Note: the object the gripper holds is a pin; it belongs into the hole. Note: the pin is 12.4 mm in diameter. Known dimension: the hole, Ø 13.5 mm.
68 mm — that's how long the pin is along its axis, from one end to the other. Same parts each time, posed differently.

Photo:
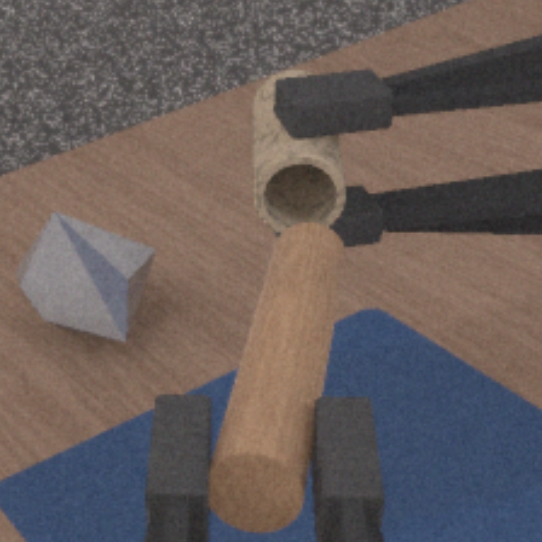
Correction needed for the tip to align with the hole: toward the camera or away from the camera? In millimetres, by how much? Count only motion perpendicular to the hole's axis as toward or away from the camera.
Toward, 1.6 mm
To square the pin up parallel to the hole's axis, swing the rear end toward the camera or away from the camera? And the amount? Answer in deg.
Away, 5°
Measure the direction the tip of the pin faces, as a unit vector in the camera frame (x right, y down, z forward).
[0.19, -0.53, 0.83]

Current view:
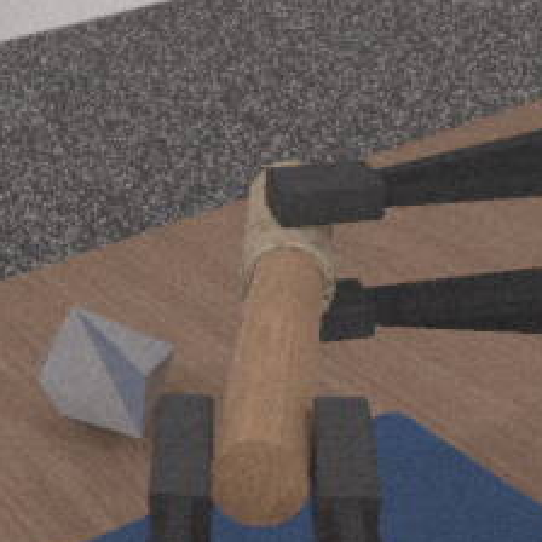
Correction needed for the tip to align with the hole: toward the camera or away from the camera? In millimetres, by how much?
Away, 2.3 mm
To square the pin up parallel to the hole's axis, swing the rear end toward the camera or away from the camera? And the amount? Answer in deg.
Away, 5°
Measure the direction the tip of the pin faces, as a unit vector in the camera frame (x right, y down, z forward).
[0.13, -0.44, 0.89]

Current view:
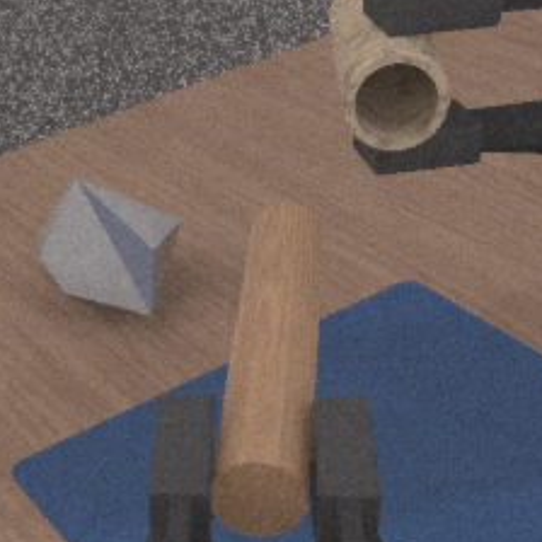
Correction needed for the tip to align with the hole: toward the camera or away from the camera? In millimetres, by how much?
Toward, 19.2 mm
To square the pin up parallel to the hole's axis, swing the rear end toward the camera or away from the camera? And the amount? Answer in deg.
Away, 1°
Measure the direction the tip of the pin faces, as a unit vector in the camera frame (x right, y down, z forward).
[0.12, -0.59, 0.80]

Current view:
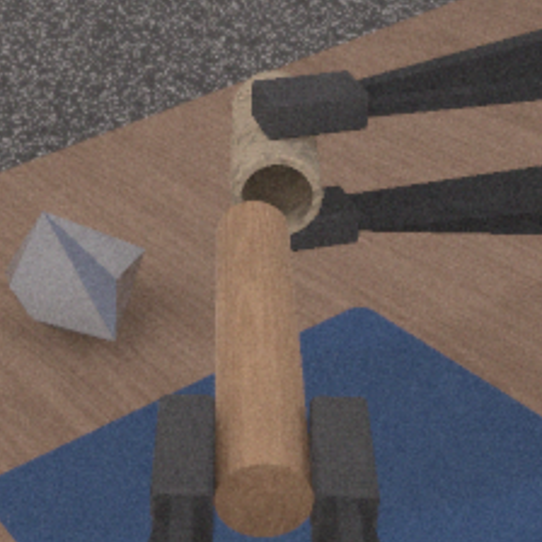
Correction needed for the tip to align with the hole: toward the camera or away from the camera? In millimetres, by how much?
Away, 3.6 mm
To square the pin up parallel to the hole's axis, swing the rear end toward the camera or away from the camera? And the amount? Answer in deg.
0°
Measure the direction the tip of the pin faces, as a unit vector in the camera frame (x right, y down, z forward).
[0.02, -0.60, 0.80]

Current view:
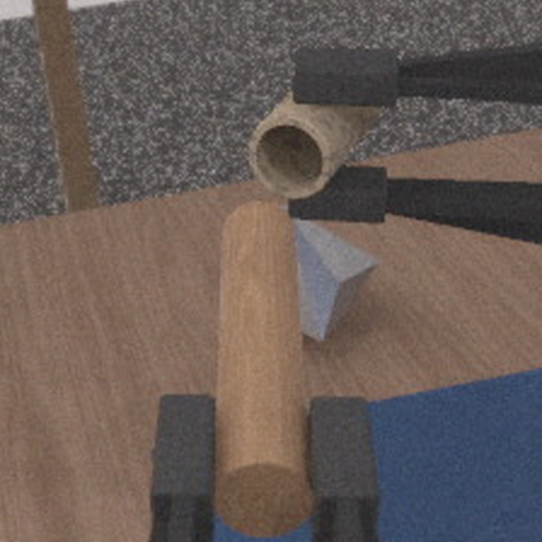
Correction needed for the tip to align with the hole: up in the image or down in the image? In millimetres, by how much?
Up, 0.9 mm
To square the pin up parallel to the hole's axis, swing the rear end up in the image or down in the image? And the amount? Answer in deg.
Up, 2°
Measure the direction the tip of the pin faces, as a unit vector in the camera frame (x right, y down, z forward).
[0.04, -0.59, 0.80]
